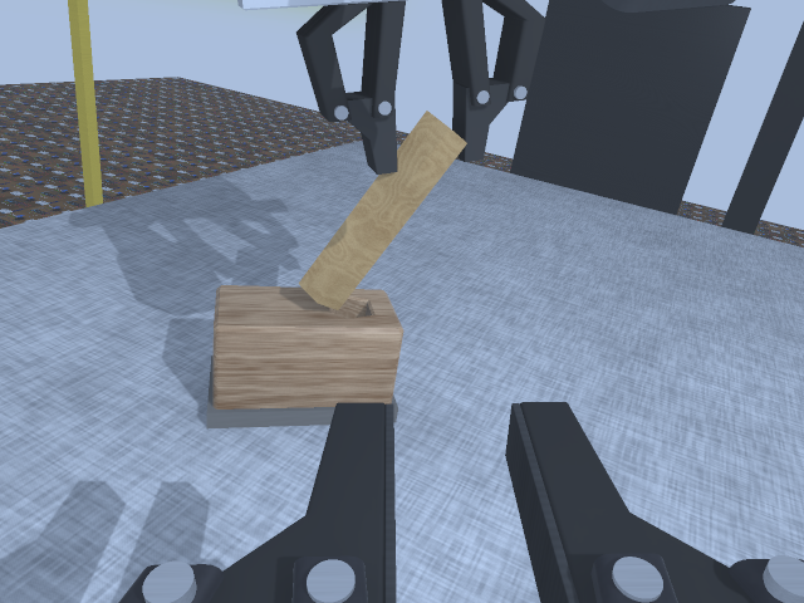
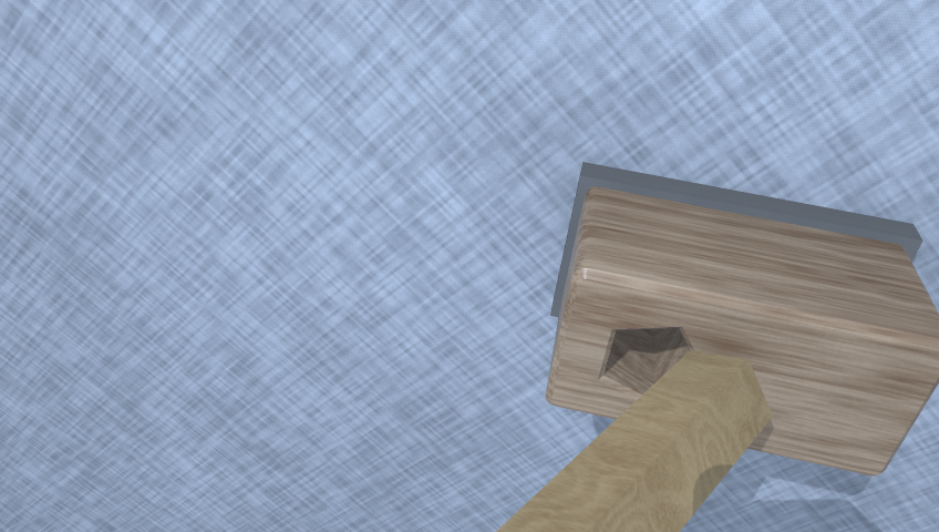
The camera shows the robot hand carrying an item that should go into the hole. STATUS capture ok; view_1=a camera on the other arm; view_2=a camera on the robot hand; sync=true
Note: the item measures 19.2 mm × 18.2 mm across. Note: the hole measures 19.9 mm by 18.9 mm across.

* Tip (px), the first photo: (318,294)
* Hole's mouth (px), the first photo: (350,306)
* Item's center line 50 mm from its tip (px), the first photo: (394,194)
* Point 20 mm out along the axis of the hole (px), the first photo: (355,262)
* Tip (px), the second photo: (723,392)
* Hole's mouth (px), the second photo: (650,365)
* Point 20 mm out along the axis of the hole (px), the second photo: (650,435)
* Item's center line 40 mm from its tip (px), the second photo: (611,511)
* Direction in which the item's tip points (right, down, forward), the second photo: [0.66, -0.37, 0.65]
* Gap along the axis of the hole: 6.2 mm
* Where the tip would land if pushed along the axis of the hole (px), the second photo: (720,371)
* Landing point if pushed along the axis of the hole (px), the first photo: (317,308)
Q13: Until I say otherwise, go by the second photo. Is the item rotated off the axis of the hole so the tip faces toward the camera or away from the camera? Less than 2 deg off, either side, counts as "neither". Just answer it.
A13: Away
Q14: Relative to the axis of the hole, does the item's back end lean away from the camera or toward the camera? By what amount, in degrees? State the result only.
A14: Toward, 8.9 deg
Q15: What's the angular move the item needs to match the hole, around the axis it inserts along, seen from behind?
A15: 6.2 degrees clockwise
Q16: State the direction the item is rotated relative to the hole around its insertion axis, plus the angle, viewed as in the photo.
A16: counterclockwise, 6.2°
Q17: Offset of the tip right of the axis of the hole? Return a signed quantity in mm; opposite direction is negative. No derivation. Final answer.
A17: +13.7
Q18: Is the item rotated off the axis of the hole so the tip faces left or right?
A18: Right
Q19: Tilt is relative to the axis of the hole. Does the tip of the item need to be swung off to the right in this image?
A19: No.
